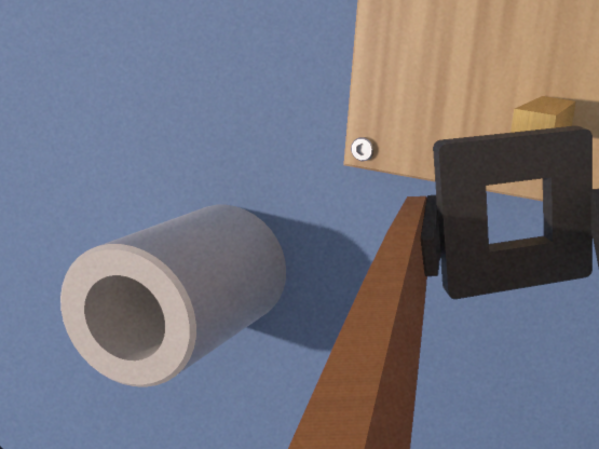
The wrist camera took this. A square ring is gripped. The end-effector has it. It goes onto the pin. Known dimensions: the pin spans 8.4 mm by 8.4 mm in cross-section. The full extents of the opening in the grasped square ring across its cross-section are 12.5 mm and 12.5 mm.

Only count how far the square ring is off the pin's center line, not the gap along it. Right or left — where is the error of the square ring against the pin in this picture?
Left
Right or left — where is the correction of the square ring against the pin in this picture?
Right
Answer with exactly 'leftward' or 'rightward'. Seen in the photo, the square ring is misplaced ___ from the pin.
leftward
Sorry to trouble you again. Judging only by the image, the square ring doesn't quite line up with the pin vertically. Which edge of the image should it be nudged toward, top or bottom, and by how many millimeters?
Top, 12.9 mm
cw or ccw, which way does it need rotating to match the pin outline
cw
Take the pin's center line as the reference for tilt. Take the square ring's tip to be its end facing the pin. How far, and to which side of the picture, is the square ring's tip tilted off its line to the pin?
29.7° to the left
